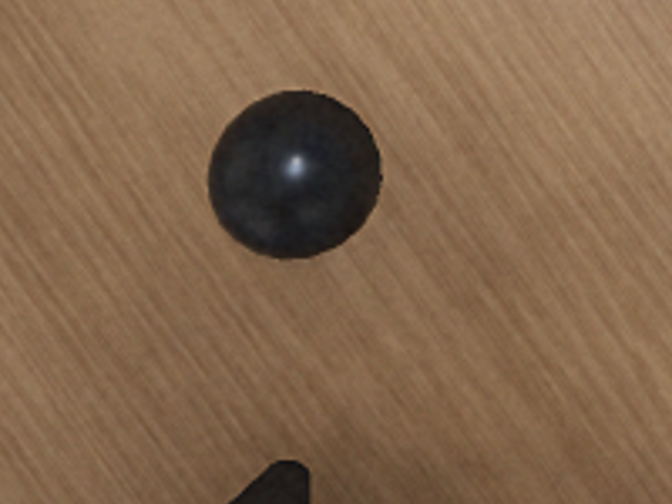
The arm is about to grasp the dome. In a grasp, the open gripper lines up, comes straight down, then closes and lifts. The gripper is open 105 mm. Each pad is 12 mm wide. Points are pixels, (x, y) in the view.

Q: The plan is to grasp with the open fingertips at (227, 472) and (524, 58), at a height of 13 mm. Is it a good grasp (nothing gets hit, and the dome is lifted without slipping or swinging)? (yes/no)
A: no
